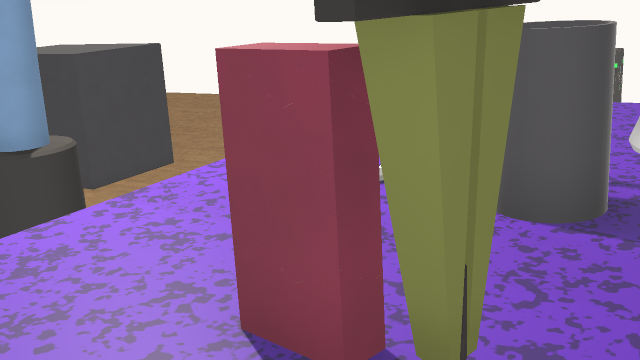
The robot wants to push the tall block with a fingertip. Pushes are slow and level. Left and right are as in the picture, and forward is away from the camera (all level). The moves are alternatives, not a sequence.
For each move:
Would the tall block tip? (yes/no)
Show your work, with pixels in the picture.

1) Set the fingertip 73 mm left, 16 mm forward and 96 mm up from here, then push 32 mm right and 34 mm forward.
Center of mass: (301, 200)
Path: (204, 71) to (306, 56)
The push is 110 mm up, and the edge of the base is 12 mm past the center of mass.
Tipping takes table friction over about 0.1, and most tables have more.
Answer: yes

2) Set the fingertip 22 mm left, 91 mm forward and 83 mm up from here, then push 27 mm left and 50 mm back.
Center of mass: (301, 200)
Path: (356, 77) to (288, 98)
The push is 96 mm up, and the edge of the base is 13 mm past the center of mass.
Tipping takes table friction over about 0.1, and most tables have more.
Answer: yes
